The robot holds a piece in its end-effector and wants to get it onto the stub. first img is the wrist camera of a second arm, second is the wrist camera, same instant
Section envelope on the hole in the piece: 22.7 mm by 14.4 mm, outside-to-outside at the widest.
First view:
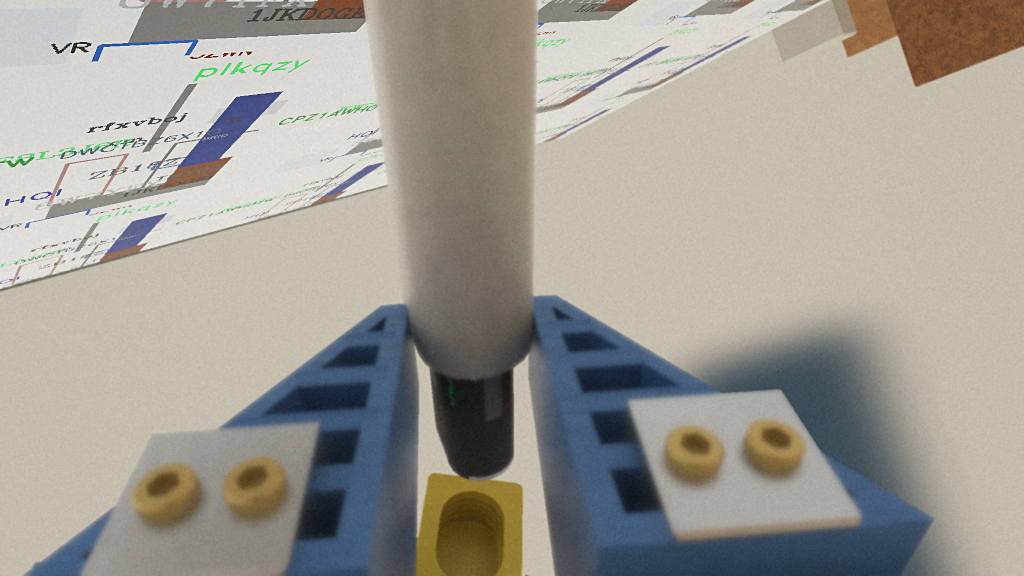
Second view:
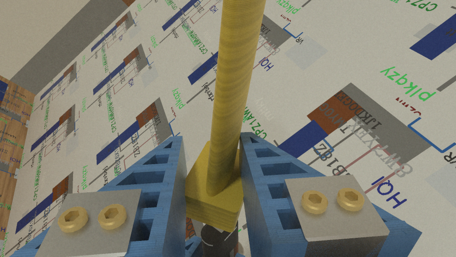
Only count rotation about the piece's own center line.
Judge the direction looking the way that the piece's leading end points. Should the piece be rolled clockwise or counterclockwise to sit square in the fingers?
Counterclockwise
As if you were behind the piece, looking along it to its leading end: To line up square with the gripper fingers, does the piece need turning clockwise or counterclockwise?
Counterclockwise
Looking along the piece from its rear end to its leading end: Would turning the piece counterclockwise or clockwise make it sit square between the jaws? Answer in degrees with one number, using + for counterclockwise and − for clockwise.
23
